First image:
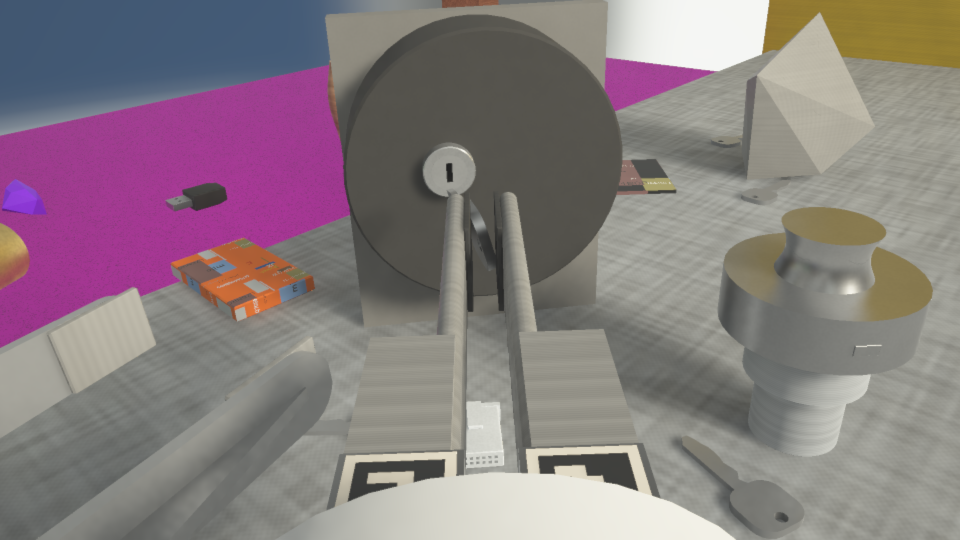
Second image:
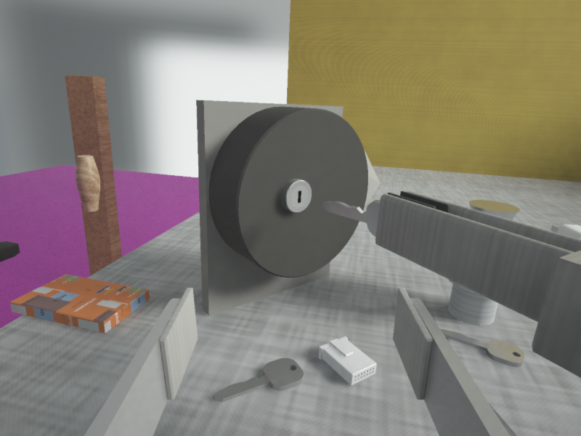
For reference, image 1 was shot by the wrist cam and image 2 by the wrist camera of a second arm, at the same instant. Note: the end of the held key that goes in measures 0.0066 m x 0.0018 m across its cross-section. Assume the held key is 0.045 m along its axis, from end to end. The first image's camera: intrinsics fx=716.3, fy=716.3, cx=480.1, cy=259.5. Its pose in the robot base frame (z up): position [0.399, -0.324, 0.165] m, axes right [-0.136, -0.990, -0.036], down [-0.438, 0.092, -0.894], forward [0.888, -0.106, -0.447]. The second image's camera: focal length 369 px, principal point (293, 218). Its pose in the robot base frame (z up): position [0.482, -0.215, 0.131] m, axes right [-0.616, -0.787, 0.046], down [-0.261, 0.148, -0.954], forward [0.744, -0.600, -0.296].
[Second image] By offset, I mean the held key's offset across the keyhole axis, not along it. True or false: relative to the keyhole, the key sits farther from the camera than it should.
False
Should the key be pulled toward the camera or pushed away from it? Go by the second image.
pushed
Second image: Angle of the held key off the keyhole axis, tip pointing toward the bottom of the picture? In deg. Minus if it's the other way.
3
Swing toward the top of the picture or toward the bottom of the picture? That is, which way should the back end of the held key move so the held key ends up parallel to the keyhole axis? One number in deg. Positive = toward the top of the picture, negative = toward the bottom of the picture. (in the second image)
-3
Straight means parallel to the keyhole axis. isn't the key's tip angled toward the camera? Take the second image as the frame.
yes
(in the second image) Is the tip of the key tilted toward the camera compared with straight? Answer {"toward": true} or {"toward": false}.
{"toward": true}
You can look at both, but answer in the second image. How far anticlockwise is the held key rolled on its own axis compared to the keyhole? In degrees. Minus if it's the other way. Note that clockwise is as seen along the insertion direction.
15
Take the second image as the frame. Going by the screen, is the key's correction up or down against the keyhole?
The correction is down on the screen.
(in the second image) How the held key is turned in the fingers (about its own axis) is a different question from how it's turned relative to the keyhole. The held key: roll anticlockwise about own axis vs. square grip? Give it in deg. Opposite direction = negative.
15
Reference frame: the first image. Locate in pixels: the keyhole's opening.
(449, 172)
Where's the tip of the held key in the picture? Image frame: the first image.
(449, 191)
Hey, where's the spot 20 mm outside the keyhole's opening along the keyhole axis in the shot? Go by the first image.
(455, 193)
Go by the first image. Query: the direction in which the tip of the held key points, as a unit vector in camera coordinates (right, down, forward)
[-0.26, -0.42, 0.87]
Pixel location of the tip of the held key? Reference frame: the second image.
(323, 203)
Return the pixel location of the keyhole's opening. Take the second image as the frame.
(299, 196)
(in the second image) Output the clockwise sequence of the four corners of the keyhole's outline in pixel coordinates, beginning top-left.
(298, 190), (301, 190), (300, 202), (297, 203)
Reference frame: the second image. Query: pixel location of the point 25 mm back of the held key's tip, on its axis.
(365, 215)
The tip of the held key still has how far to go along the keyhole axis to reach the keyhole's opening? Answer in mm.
22.0 mm
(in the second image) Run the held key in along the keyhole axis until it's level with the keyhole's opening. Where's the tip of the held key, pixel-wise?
(296, 194)
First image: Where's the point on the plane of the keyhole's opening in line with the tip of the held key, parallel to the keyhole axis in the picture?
(443, 169)
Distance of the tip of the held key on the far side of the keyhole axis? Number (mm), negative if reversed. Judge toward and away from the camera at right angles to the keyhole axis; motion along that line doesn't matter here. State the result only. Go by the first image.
-1.8
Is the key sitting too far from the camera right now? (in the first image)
No
